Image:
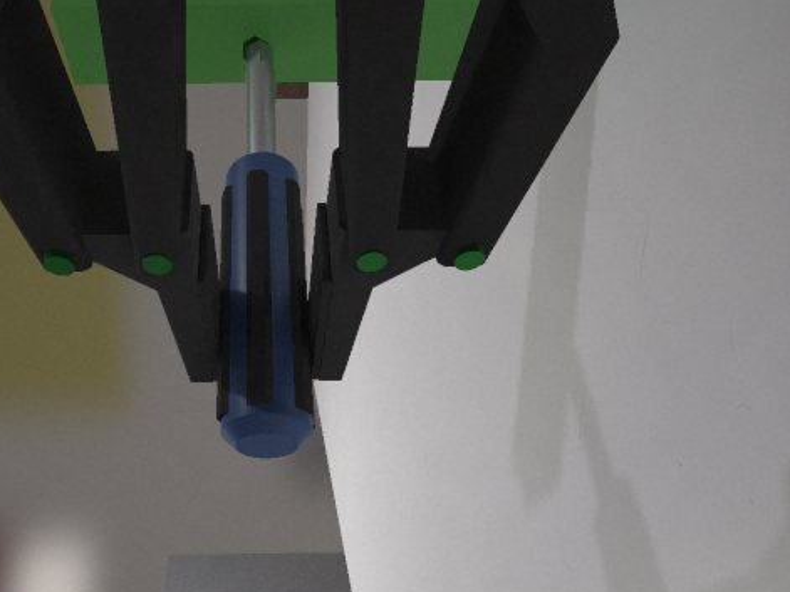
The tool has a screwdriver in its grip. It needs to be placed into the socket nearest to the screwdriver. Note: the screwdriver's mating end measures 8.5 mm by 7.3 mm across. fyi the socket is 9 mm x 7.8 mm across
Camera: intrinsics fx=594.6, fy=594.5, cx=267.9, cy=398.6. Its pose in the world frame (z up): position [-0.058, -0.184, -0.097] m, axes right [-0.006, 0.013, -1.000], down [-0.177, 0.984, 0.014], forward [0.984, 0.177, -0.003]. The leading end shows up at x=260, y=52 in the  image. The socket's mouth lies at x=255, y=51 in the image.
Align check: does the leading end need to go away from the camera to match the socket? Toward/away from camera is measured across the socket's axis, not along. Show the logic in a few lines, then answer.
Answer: Leading end at x=260, y=52, socket at x=255, y=51
Gap along the axis ≈ 3.5 mm
Pushed straight in, it lands at x=260, y=45
Its miss has a component of 5.8 px toward the camera
Scale that way ≈ 3.27 px/mm
Offset = 5.8 / 3.27 = 1.8 mm
=> Yes
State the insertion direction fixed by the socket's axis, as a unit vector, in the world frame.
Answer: [0.60, -0.80, 0.00]
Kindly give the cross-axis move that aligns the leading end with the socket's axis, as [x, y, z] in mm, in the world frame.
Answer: [1.4, 1.1, 1.4]
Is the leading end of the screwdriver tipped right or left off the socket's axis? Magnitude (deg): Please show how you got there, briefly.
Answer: Leading end at x=260, y=52
50 mm back along its center line: x=262, y=174
If it were straight, that would be at x=261, y=174
The difference has a component of 0.6 px right
At about 3.89 px/mm, that's 0.6 / 3.89 = 0.2 mm
Its tail end leans asin(0.2 / 50) = 0° that way
=> 0°
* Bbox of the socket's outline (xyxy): [242, 37, 268, 64]
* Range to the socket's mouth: 20.7 cm
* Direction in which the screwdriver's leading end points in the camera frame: [-0.02, -0.89, 0.46]
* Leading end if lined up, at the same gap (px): x=255, y=58
